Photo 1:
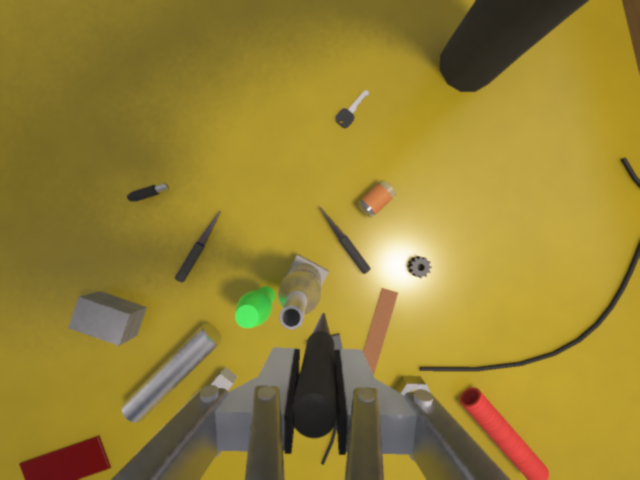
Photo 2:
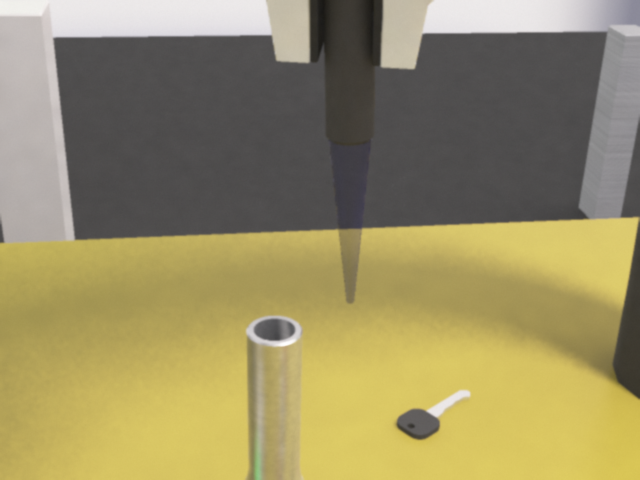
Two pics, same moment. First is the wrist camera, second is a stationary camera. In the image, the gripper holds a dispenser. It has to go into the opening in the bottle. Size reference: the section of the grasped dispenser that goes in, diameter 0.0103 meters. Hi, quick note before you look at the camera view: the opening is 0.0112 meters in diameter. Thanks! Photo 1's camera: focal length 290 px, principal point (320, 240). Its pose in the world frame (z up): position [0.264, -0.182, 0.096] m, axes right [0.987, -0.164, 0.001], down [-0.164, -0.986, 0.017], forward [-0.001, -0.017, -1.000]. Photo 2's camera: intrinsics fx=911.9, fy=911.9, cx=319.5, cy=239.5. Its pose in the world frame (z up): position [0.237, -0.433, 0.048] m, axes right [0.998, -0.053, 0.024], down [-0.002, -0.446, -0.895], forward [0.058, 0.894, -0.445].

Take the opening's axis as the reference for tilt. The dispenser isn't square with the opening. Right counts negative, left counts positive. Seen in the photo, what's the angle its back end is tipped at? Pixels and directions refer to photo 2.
2°

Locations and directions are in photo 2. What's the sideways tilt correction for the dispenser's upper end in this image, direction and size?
Right, 2°

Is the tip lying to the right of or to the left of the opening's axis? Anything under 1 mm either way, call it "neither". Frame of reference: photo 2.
right

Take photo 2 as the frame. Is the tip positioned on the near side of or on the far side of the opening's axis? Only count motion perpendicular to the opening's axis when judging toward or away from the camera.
far side
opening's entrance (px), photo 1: (291, 317)
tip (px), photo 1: (323, 314)
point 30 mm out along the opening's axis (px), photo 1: (285, 334)
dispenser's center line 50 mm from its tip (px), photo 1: (320, 348)
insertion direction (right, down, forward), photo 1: [0.00, -0.02, 1.00]
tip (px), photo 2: (350, 301)
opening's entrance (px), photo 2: (274, 329)
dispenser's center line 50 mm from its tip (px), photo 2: (349, 119)
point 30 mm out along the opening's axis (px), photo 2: (274, 227)
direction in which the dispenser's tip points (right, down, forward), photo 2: [0.02, 0.90, 0.44]
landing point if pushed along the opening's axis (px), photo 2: (349, 327)
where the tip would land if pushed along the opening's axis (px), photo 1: (323, 311)
